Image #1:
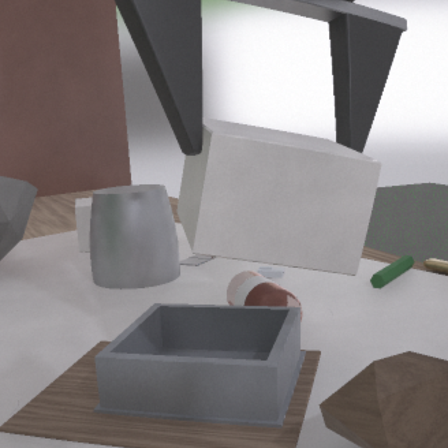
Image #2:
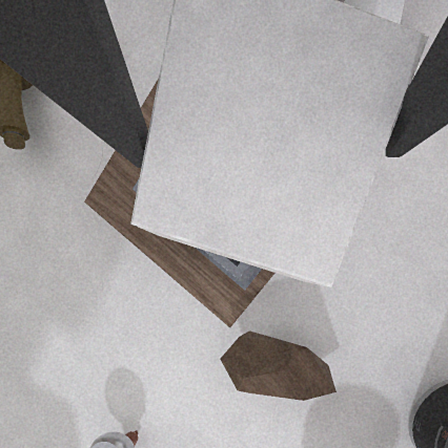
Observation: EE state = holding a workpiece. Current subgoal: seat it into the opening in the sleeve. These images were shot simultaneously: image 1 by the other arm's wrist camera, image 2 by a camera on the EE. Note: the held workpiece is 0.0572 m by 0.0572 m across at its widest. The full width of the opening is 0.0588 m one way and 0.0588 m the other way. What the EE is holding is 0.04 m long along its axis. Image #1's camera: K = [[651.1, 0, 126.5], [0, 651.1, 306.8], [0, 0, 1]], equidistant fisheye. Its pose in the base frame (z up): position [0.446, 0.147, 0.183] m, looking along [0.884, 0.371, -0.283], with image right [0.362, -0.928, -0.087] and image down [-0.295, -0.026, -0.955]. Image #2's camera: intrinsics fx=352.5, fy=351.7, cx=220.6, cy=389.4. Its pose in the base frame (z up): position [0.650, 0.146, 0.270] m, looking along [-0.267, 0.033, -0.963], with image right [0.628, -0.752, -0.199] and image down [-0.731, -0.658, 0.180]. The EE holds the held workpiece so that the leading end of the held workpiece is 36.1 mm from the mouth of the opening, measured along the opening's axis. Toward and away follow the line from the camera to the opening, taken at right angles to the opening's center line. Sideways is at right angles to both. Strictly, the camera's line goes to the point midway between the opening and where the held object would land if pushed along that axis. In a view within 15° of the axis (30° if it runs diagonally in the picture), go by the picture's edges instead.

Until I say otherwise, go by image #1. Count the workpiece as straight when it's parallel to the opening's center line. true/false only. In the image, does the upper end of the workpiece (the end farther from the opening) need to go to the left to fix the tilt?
true
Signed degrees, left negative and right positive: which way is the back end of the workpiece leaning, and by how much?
+13.0°
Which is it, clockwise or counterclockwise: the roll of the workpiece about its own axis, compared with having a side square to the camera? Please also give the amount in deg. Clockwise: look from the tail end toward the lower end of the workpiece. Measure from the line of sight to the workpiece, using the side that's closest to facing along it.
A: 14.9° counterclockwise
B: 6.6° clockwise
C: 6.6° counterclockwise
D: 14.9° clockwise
A
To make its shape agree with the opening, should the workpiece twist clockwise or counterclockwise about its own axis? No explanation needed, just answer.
clockwise
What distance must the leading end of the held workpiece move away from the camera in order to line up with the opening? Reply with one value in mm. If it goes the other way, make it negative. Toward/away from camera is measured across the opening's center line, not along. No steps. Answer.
8
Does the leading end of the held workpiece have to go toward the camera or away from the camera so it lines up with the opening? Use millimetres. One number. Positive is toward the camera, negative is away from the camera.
-8
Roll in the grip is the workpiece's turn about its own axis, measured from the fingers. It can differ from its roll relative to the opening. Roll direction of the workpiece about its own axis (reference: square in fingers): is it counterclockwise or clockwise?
clockwise
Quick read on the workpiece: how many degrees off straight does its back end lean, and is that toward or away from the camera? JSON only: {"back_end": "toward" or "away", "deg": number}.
{"back_end": "toward", "deg": 3.4}
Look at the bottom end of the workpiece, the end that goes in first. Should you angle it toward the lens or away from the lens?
toward
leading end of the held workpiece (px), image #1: [259, 241]
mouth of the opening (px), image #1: [206, 329]
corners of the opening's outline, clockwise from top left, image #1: [109, 352], [159, 306], [289, 309], [266, 360]
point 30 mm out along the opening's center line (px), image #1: [202, 255]
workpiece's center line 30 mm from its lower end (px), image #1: [274, 162]
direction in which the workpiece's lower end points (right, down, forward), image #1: [-0.13, 0.92, 0.37]
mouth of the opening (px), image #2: [229, 170]
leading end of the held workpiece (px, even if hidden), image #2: [256, 175]
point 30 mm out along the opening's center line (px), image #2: [215, 136]
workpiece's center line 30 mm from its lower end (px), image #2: [264, 149]
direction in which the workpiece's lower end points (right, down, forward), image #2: [0.02, -0.33, 0.94]
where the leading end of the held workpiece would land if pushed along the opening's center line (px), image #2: [264, 208]
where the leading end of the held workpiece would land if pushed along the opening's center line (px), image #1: [262, 333]
